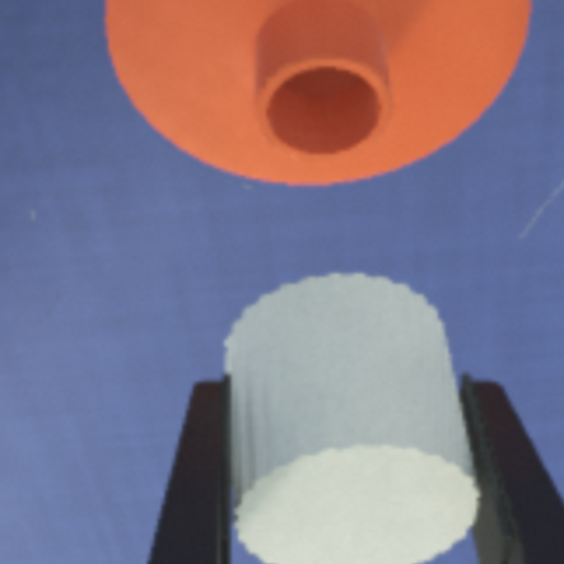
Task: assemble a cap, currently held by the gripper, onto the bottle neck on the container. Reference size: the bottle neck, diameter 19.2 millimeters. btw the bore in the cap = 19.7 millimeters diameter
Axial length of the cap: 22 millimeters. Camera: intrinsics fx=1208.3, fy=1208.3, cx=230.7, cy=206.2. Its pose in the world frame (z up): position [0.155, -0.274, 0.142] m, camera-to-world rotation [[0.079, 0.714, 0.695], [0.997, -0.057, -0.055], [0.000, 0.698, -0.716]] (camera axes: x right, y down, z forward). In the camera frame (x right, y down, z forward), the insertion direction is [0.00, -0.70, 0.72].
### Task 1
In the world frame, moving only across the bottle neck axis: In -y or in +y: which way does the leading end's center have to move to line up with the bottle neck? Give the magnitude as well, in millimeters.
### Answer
1.0 mm +y

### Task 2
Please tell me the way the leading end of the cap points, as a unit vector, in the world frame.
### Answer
[0.00, -0.04, -1.00]

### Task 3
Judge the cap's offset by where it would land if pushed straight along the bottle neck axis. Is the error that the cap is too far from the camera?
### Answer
Yes

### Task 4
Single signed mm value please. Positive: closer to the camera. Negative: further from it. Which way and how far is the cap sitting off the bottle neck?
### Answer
-2.4

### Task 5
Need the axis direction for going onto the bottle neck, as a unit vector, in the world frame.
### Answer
[0.00, 0.00, -1.00]
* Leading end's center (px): (334, 347)
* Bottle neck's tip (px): (323, 112)
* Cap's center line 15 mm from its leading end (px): (348, 456)
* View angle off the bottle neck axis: 40.0°
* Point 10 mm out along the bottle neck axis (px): (328, 160)
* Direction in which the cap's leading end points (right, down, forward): [-0.04, -0.70, 0.72]

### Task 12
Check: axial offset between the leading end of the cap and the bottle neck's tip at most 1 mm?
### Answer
No
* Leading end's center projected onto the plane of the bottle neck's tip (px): (317, 126)
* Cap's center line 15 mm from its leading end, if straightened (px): (343, 456)
